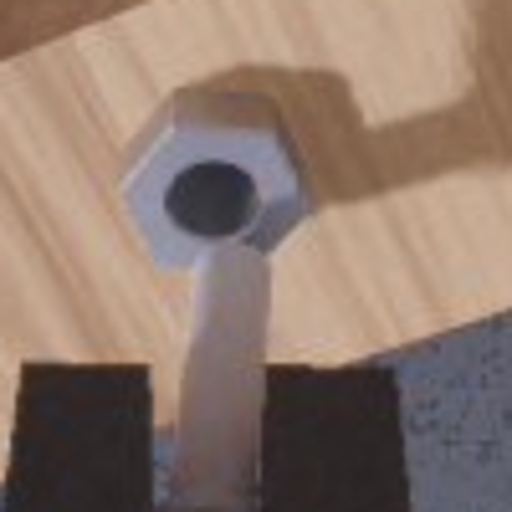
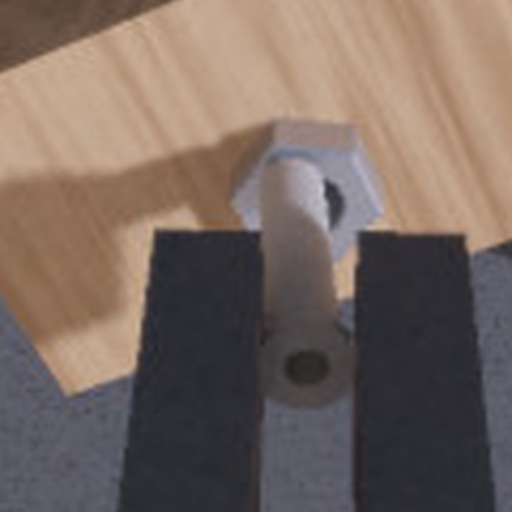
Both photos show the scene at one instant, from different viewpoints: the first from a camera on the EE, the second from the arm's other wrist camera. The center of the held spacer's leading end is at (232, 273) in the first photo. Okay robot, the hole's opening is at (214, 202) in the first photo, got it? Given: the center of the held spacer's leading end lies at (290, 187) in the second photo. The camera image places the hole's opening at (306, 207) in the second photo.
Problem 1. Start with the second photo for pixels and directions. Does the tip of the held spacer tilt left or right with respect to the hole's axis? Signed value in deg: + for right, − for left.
-3
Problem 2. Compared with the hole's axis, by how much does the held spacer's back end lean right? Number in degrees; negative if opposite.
3
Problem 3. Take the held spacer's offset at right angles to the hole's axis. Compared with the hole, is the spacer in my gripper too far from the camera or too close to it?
It's too close to the camera.
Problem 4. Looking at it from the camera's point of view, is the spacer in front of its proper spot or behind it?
front
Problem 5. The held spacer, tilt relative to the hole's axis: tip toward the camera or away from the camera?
away
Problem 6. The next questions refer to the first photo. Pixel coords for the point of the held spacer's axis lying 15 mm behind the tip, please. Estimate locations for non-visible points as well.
(222, 389)
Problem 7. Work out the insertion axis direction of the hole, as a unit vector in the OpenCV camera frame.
[0.03, -0.65, 0.76]
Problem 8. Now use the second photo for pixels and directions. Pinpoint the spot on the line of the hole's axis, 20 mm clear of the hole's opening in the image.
(305, 317)
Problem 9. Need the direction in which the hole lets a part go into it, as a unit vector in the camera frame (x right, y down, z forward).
[0.03, -0.60, 0.80]
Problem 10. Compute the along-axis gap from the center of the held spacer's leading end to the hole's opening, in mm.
4
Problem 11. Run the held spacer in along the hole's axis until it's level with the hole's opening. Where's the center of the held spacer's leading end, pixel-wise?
(291, 169)
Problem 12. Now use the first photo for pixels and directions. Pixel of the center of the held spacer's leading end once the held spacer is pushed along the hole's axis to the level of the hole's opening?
(232, 249)
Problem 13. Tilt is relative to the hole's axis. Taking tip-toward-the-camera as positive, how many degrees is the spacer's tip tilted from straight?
3 degrees
